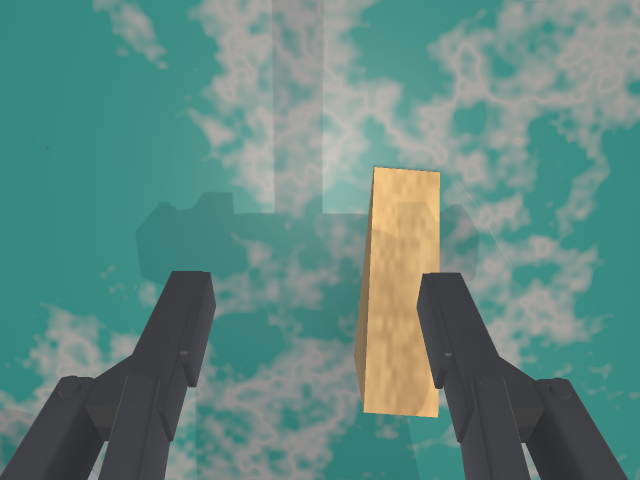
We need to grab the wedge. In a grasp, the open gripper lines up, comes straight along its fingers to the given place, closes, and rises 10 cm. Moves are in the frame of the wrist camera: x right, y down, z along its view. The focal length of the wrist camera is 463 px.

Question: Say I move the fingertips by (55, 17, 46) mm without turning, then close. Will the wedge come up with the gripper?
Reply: No
